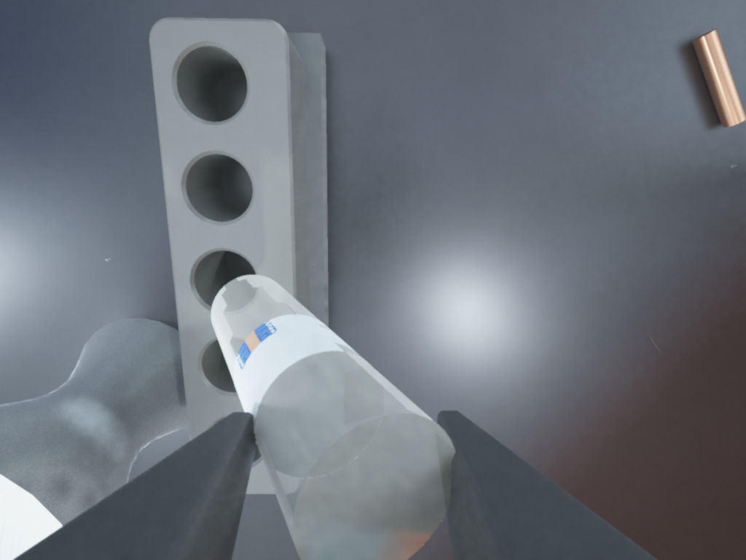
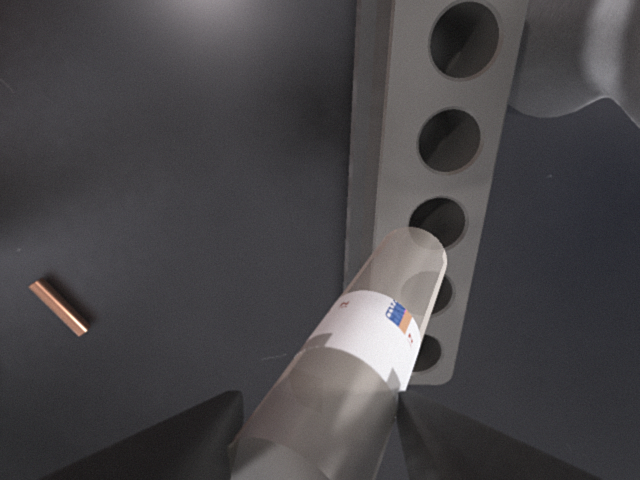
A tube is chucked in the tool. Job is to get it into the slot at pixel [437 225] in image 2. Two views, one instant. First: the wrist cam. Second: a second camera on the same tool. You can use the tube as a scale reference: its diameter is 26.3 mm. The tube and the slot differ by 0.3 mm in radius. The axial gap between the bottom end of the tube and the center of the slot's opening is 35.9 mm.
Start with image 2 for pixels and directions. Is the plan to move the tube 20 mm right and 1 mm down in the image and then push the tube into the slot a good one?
Not yet. Tilt the tube's rear end 25° right, pivoting on its leading end. Then make that move, and push it straight in.
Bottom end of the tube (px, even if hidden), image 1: [251, 311]
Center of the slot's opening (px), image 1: [224, 282]
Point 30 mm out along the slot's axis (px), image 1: [198, 304]
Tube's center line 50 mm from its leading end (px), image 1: [290, 368]
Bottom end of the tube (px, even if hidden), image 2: [411, 257]
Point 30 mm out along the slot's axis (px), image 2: [458, 253]
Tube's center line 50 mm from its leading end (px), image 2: [371, 333]
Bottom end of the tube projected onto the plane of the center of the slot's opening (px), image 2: [395, 223]
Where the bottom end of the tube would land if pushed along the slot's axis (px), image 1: [272, 284]

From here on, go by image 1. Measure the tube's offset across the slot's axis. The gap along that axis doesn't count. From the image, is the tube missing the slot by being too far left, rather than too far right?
No

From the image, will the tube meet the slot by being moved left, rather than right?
Yes
